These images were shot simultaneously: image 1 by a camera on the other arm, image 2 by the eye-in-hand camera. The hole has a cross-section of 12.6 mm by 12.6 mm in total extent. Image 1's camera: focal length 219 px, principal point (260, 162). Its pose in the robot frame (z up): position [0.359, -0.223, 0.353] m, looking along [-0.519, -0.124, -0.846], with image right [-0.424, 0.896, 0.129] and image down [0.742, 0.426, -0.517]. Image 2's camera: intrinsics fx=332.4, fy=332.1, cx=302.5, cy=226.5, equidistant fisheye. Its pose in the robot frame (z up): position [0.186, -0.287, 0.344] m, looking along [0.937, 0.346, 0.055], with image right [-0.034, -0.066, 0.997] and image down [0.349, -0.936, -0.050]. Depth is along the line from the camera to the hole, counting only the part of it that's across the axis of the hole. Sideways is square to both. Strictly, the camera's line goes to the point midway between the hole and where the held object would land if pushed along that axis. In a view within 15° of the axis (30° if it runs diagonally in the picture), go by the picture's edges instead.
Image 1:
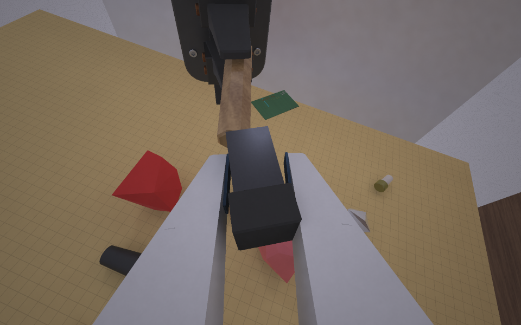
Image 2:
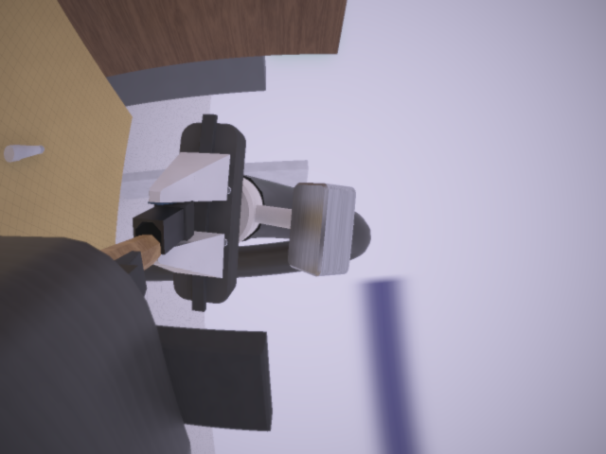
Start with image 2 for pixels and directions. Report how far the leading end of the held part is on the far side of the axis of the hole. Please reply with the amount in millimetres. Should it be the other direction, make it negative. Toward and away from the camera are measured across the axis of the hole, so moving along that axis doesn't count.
3.0
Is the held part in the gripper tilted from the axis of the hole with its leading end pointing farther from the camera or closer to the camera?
farther
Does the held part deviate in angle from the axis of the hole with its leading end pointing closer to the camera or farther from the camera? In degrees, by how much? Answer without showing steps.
12° farther
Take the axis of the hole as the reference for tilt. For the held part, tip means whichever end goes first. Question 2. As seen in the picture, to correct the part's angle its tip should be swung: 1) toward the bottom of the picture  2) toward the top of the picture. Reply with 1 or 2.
2
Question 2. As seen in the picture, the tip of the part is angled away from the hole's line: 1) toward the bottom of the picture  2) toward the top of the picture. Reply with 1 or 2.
1
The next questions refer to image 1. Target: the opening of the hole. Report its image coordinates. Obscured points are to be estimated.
(247, 142)
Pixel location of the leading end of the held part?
(233, 141)
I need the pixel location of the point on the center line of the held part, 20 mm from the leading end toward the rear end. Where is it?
(236, 101)
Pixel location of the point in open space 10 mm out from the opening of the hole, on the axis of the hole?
(244, 124)
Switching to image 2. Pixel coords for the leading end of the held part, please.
(147, 249)
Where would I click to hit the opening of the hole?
(148, 236)
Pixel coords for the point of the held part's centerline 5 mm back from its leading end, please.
(143, 251)
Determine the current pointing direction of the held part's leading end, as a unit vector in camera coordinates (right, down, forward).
[-0.13, -0.09, 0.99]
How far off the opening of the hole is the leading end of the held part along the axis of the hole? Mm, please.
1.4 mm
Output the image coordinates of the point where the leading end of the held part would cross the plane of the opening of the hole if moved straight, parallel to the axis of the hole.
(149, 248)
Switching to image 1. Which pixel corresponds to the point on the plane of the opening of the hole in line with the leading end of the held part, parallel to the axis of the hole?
(234, 144)
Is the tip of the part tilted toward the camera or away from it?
away
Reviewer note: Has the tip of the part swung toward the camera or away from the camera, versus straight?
The tip has swung 7° away from the camera.
